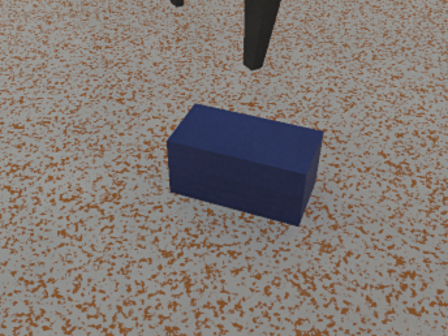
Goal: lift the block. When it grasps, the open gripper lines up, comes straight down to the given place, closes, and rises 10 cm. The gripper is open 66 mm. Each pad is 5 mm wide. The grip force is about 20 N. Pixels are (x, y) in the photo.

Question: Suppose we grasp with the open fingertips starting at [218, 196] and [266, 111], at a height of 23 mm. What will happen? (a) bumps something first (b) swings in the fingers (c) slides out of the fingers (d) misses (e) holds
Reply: e
